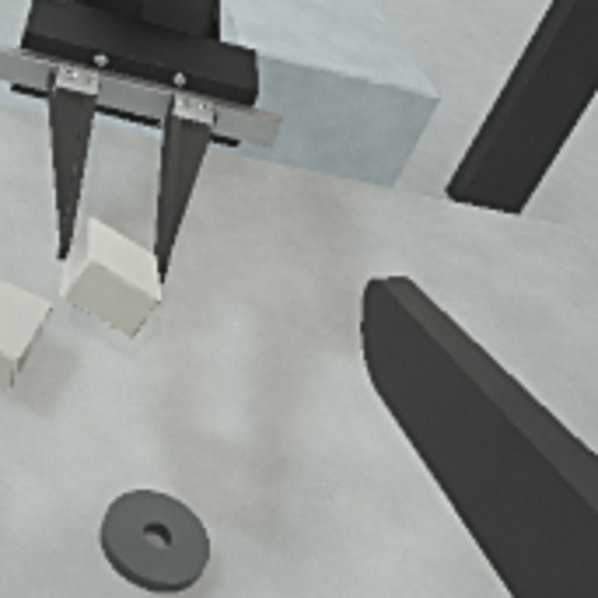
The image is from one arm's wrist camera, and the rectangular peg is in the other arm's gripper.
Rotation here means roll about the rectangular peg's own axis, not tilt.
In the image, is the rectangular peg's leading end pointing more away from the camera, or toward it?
toward
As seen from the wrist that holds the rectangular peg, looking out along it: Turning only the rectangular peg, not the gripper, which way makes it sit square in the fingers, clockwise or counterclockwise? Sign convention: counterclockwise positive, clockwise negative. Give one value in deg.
-19
